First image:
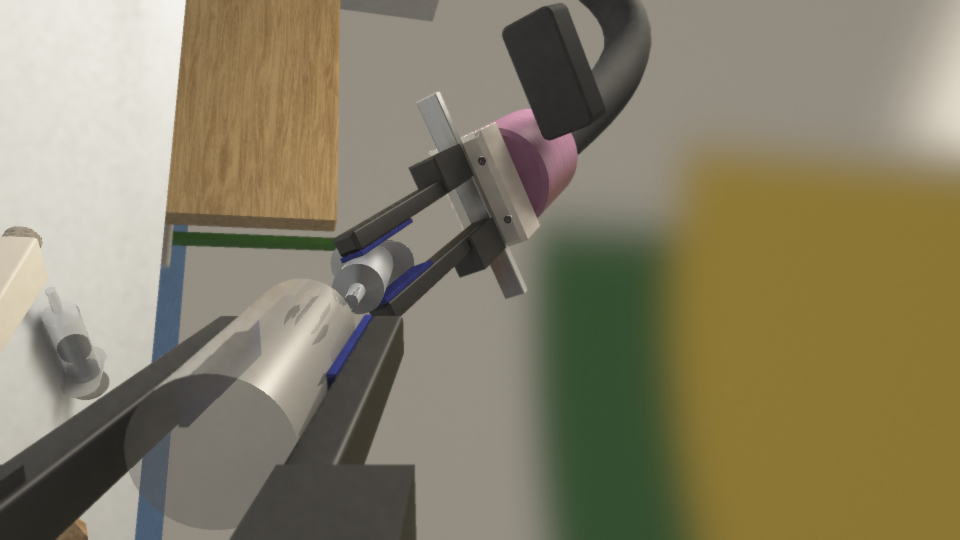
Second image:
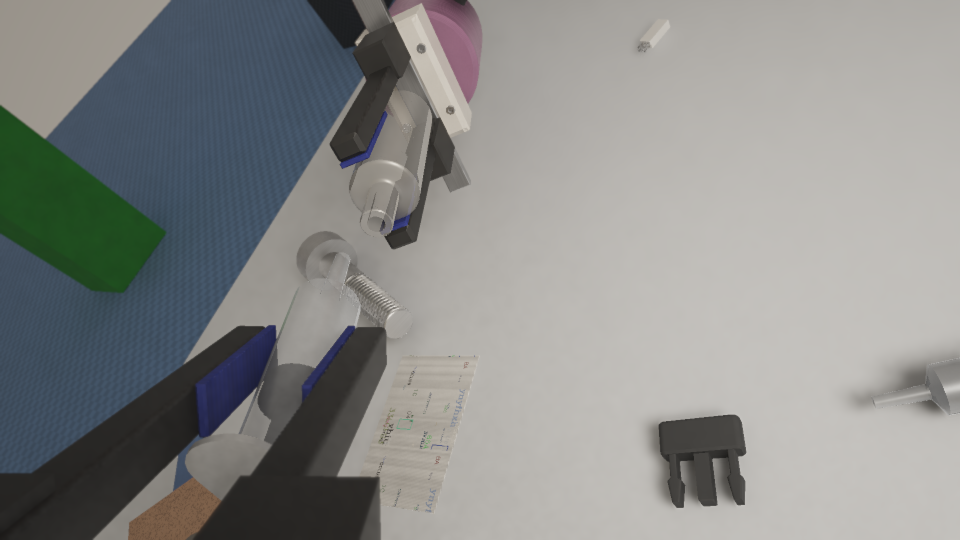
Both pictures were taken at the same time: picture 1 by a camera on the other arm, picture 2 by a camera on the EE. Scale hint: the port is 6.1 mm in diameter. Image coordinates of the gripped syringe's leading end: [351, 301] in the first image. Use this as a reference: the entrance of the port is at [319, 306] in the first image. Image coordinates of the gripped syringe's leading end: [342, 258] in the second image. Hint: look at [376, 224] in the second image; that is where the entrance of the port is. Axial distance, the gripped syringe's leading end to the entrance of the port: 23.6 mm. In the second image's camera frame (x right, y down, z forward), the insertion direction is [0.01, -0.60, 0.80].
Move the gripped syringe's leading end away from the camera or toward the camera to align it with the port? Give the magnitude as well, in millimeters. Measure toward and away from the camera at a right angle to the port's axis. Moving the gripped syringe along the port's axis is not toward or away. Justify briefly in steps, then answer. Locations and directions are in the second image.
The second image: tip at [342, 258], port at [376, 224]
The first image: tip at [351, 301], port at [319, 306]
Let g be the gap along the axis, d the offset away from the second image's camera, and s the offset to the right in the second image
s ≈ -7.2 mm
In the second image it looks 12.5 mm out along the axis: 0.56 g + 0.83 d + 0.02 s = 12.5
In the first image it looks 6.7 mm out along the axis: 0.31 g - 0.93 d + 0.17 s = 6.7
Solving: g = 23.6 mm, d = -0.7 mm
Answer: Away, 0.7 mm

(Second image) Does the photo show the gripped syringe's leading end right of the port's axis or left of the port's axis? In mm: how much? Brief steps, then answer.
Tip at [342, 258], port at [376, 224]
Gap along the axis ≈ 23.6 mm
Pushed straight in, it lands at [355, 216]
Its miss has a component of 22.0 px left
Scale that way ≈ 3.05 px/mm
Offset = 22.0 / 3.05 = 7.2 mm
Answer: Left, 7.2 mm

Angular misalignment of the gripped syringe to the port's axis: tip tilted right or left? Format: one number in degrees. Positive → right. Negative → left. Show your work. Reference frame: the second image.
Tip at [342, 258]
50 mm back along its center line: [300, 385]
If it were straight, that would be at [305, 381]
The difference has a component of 3.5 px left
At about 4.27 px/mm, that's 3.5 / 4.27 = 0.8 mm
Its back end leans asin(0.8 / 50) = 1° that way, so its tip points right
Answer: 1

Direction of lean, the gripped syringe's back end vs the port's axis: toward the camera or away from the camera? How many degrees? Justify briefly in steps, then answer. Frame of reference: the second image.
Tip at [342, 258]
50 mm back along its center line: [300, 385]
If it were straight, that would be at [305, 381]
The difference has a component of 5.2 px away from the camera
At about 2.8 px/mm, that's 5.2 / 2.8 = 1.9 mm
Its back end leans asin(1.9 / 50) = 2° that way, so its tip points toward the camera
Answer: Away, 2 deg
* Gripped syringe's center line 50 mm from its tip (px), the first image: [366, 274]
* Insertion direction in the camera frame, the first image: [0.06, 0.20, -0.98]
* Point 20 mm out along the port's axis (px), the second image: [367, 259]
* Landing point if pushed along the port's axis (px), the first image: [339, 322]

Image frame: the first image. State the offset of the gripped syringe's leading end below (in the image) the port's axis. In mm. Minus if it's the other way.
4.9

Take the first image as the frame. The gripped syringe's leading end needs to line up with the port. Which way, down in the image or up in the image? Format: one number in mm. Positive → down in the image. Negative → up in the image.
-4.9
